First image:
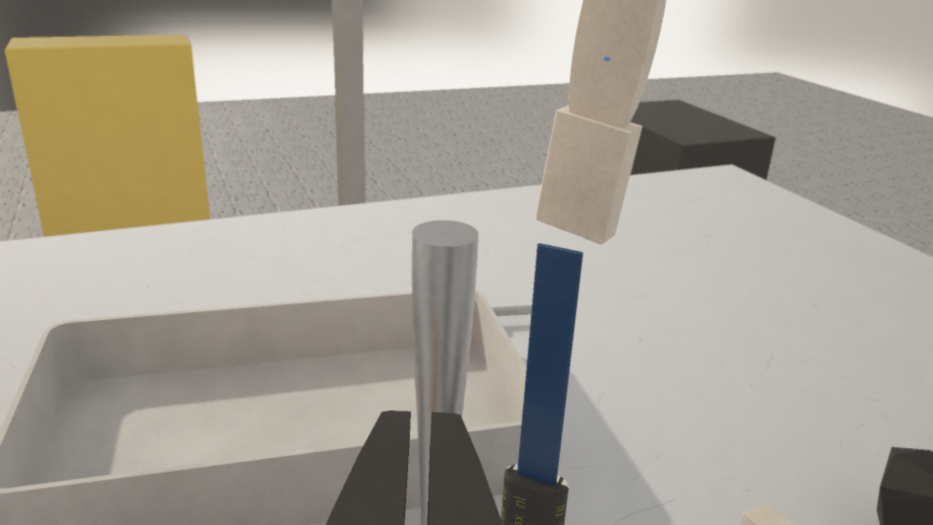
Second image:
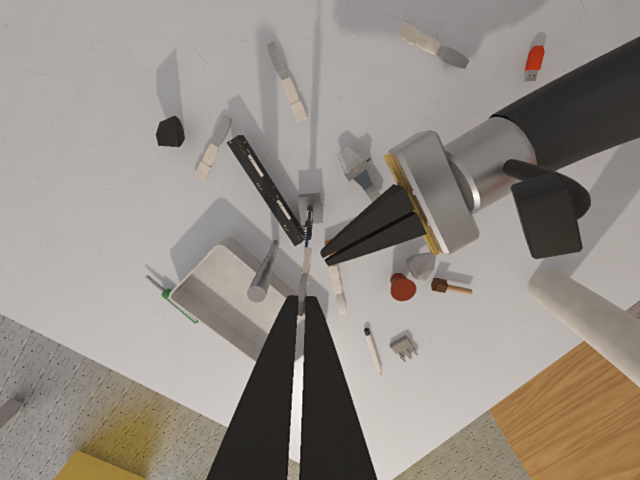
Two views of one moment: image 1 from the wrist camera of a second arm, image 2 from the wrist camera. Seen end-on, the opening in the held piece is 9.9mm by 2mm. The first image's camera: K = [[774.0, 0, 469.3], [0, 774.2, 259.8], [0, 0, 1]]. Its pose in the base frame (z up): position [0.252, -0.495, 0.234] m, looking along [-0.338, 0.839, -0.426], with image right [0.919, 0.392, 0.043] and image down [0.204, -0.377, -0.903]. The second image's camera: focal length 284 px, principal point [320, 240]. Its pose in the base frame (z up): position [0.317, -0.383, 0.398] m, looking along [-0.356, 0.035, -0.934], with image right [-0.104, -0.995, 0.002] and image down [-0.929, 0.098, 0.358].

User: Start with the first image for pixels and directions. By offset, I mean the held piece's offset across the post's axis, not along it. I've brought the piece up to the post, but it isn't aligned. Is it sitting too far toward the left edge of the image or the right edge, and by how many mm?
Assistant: The right edge, 2.4 mm

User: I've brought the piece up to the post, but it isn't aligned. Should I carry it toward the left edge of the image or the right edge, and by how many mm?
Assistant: The left edge, 2.4 mm

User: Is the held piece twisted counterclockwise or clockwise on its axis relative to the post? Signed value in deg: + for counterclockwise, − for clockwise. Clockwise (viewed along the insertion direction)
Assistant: -9.8

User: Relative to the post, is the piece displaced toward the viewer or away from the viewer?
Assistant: Toward the viewer

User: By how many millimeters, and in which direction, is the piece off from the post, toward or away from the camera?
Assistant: 3.6 mm toward the camera

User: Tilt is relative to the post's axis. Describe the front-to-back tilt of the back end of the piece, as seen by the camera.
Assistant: Leaning toward the camera

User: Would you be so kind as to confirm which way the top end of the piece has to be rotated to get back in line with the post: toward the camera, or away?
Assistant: Away

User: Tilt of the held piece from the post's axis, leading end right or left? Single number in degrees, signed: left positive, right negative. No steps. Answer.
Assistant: 5.5

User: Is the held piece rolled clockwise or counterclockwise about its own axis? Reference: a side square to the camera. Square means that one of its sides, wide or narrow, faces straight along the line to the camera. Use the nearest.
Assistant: clockwise
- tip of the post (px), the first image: [560, 248]
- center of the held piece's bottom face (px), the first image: [574, 227]
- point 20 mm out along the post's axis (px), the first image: [570, 150]
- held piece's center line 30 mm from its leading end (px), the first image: [609, 69]
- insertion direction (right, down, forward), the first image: [-0.04, 0.90, 0.43]
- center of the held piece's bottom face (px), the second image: [307, 255]
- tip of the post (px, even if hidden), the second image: [305, 256]
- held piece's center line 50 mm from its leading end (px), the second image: [304, 278]
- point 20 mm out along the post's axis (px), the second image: [304, 266]
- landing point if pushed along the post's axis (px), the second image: [308, 252]
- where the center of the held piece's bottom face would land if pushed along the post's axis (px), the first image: [571, 257]

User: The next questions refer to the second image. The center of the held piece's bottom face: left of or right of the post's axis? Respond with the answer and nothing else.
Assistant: right
